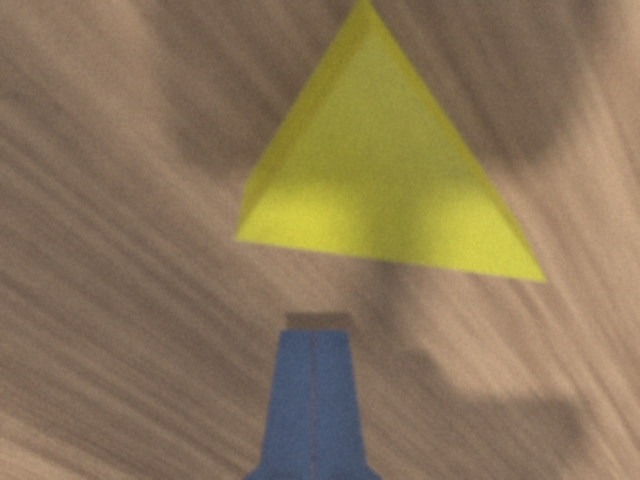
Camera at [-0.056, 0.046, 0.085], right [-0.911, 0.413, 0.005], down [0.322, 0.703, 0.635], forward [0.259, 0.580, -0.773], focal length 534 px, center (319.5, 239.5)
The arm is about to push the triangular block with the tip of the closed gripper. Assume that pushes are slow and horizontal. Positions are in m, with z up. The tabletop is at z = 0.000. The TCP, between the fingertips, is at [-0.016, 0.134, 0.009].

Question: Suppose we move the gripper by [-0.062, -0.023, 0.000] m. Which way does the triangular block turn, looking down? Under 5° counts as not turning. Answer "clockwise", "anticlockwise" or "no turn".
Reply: anticlockwise

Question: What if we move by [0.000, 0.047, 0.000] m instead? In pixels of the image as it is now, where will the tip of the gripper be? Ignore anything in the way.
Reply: [385, 454]

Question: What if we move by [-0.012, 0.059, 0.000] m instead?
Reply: [439, 466]
